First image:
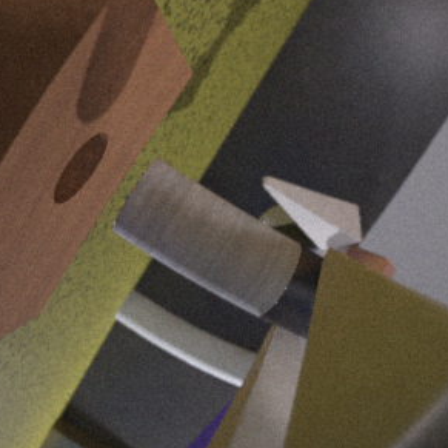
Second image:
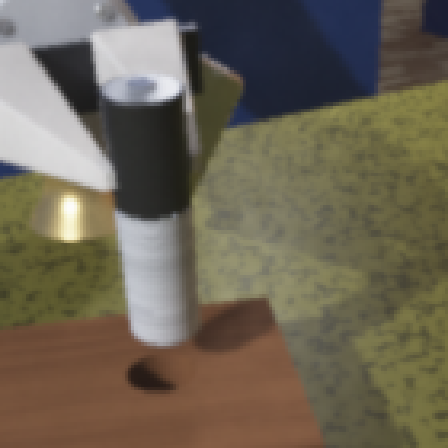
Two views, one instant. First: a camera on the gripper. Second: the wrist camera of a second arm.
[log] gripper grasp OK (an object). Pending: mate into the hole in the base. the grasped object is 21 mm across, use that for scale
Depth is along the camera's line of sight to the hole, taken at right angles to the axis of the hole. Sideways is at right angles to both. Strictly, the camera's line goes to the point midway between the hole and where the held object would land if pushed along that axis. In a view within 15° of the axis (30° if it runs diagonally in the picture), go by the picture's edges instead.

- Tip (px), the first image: (134, 193)
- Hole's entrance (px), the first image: (81, 168)
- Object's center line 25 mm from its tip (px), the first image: (223, 249)
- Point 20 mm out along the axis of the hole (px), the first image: (145, 216)
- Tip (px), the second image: (166, 325)
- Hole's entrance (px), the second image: (161, 372)
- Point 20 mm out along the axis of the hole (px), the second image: (153, 315)
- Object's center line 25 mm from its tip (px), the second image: (158, 252)
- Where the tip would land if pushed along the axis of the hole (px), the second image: (172, 367)
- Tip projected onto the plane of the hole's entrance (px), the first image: (85, 157)

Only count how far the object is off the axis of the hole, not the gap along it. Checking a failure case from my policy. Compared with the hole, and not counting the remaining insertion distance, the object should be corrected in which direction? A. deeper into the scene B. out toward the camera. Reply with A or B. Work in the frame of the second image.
B

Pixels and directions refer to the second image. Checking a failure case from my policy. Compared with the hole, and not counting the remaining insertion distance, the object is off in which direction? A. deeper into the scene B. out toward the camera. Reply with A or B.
A

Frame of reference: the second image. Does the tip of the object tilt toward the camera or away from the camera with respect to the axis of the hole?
Away

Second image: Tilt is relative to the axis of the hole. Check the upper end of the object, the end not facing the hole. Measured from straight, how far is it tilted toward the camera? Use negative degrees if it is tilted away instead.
6°

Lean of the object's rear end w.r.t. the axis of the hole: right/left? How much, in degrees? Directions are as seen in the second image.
1° right

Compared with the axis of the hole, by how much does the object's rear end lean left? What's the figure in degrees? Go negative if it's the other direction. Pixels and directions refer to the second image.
-1
